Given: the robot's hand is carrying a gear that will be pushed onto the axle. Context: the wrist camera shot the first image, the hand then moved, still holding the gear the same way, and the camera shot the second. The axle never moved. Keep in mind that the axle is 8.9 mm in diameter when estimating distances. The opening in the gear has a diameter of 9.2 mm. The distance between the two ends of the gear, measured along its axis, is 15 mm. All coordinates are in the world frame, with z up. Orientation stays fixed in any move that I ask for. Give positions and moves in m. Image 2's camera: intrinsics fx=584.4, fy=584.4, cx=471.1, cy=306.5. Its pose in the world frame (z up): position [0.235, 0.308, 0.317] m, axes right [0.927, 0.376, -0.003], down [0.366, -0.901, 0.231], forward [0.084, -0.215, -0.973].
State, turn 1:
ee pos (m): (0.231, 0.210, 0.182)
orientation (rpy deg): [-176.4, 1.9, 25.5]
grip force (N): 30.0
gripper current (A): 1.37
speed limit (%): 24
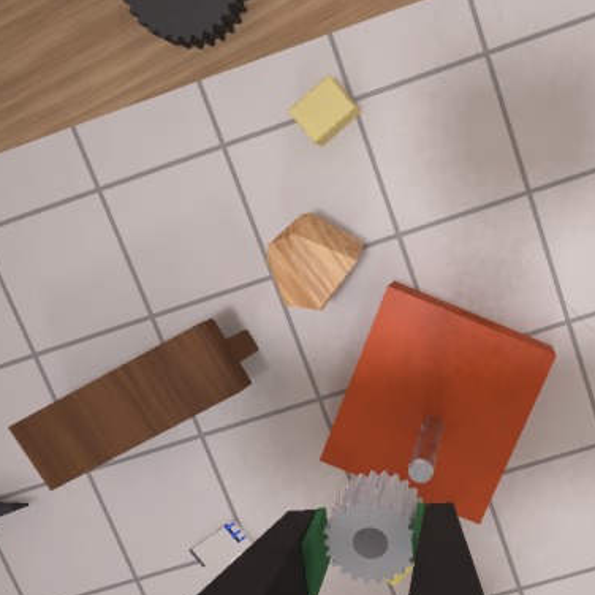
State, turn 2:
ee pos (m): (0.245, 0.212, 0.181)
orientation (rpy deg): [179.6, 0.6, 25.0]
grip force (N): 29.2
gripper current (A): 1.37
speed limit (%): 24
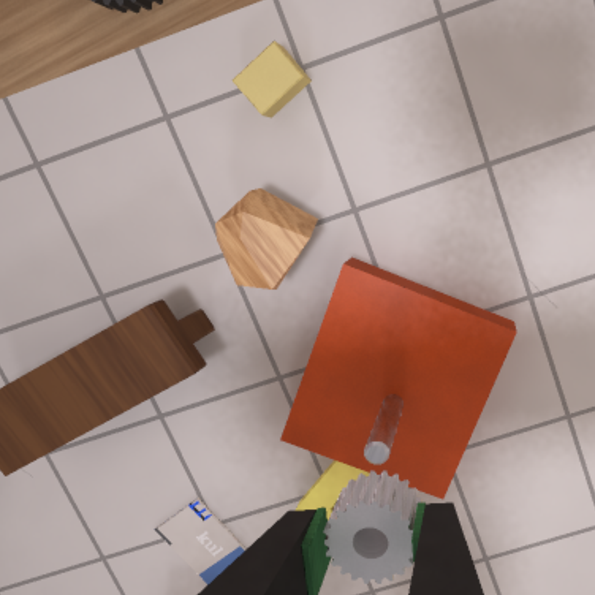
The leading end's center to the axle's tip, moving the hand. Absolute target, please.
(0.239, 0.206, 0.142)
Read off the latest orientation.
[179.6, 0.6, 25.0]
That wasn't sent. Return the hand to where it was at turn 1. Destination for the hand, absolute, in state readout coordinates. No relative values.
(0.231, 0.210, 0.182)
